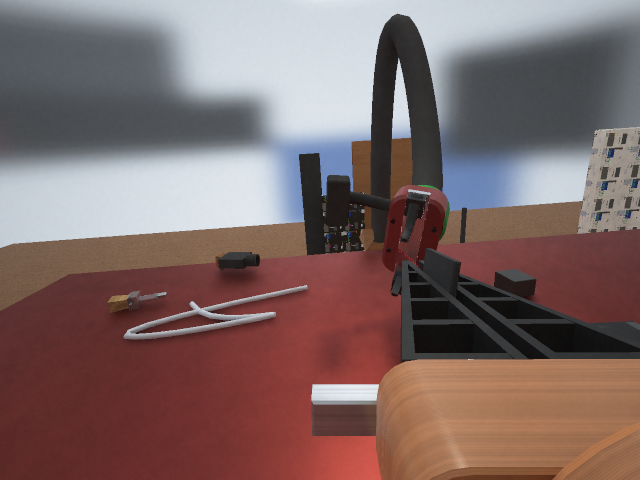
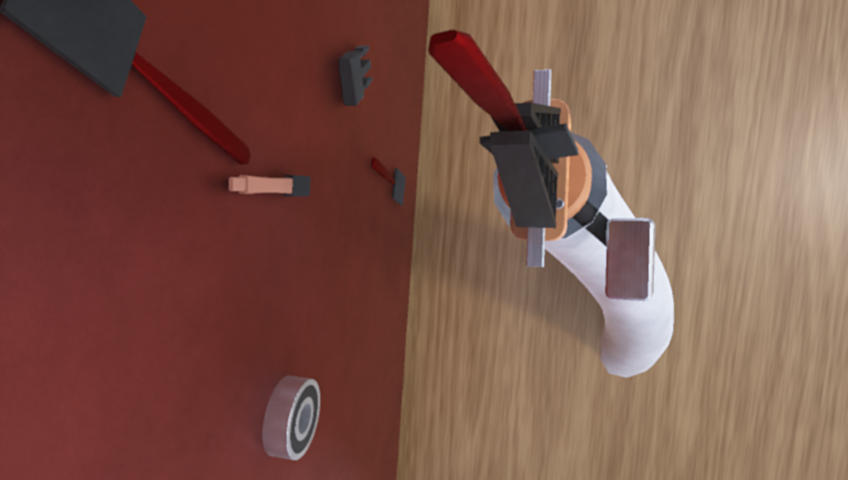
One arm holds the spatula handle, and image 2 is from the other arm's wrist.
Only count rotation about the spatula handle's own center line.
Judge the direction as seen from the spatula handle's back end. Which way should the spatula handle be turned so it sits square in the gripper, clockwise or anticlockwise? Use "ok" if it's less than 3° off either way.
anticlockwise
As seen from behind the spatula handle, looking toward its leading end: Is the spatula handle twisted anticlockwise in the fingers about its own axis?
no
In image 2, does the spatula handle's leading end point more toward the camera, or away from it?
toward
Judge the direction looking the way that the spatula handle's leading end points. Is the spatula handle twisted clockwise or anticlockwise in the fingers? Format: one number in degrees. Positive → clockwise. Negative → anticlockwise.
+7
